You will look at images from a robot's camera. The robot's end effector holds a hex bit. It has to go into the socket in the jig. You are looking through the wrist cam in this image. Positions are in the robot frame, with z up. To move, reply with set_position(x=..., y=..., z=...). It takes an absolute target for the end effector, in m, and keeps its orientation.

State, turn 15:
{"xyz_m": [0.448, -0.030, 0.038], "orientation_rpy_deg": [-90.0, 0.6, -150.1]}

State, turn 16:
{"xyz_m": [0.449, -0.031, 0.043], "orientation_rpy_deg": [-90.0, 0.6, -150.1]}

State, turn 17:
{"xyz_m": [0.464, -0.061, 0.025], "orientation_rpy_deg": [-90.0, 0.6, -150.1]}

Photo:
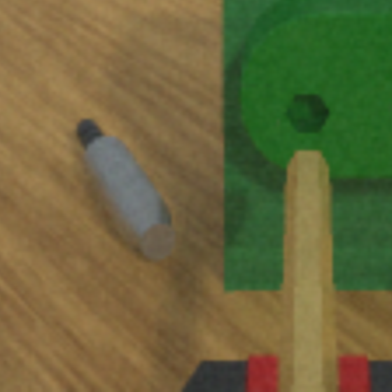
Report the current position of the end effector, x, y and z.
[0.464, -0.061, 0.025]
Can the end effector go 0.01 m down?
set_position(x=0.464, y=-0.061, z=0.015)
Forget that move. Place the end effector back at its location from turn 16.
set_position(x=0.449, y=-0.031, z=0.043)
